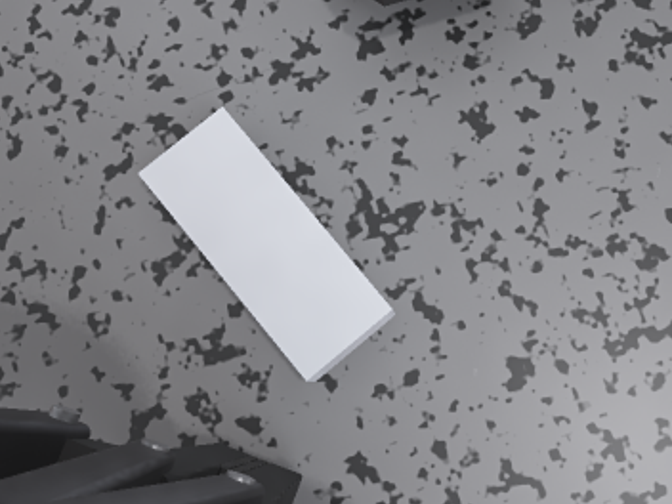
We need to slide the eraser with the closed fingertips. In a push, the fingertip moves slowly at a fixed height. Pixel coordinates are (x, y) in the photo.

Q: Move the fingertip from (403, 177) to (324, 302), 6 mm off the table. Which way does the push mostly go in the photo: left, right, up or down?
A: down

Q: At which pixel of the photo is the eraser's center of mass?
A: (269, 245)

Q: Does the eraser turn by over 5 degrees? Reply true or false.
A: true
